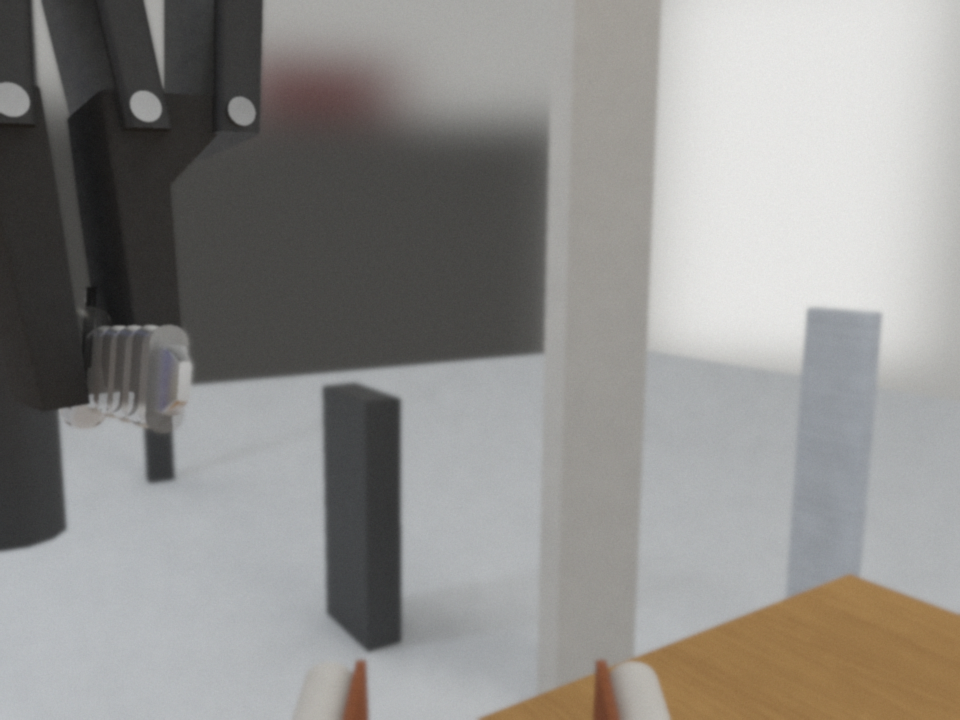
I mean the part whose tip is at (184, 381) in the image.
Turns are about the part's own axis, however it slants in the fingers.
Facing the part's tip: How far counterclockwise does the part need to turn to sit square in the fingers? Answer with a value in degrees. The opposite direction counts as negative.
+11

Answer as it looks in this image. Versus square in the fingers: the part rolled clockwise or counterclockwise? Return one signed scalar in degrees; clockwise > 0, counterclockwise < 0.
+11

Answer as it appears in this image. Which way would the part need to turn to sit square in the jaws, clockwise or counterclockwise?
counterclockwise

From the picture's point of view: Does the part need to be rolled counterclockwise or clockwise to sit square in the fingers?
counterclockwise
